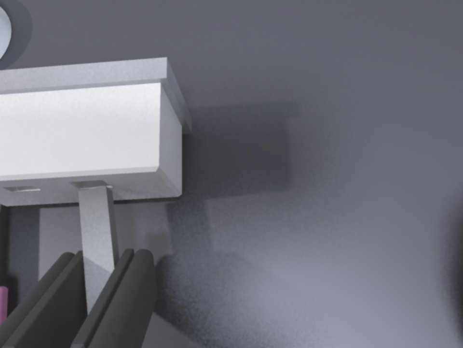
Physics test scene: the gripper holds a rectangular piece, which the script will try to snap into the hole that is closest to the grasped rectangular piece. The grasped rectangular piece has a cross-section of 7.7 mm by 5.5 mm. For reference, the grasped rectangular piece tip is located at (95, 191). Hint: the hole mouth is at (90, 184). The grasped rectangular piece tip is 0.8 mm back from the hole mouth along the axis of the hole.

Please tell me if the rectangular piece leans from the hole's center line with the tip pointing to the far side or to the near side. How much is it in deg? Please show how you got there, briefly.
If it were straight, the rectangular piece would be seen about 75° from end-on
It's seen about 72° from end-on
Its tail end leans 75 - 72 = 3° to the near side, so its tip points to the far side
=> Far side, 3°
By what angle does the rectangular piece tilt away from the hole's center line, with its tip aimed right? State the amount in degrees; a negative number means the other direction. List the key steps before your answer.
Tip at (95, 191)
20 mm back along its center line: (102, 262)
If it were straight, that would be at (90, 263)
The difference has a component of 11.2 px right
At about 3.95 px/mm, that's 11.2 / 3.95 = 2.8 mm
Its tail end leans asin(2.8 / 20) = 8° that way, so its tip points left
=> -8
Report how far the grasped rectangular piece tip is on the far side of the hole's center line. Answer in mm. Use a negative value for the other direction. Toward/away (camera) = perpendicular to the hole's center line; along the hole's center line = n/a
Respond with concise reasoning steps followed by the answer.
Tip at (95, 191), hole at (90, 184)
Gap along the axis ≈ 0.8 mm
Pushed straight in, it lands at (95, 188)
Its miss has a component of 3.4 px to the far side
Scale that way ≈ 0.94 px/mm
Offset = 3.4 / 0.94 = 3.6 mm
=> 3.6
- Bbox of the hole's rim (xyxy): [69, 180, 110, 188]
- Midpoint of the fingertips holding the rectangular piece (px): (110, 275)
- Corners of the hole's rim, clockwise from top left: (69, 182), (101, 180), (110, 187), (80, 188)
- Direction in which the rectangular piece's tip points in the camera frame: [-0.19, -0.93, 0.31]
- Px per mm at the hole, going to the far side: 1.0
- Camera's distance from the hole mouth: 11.5 cm
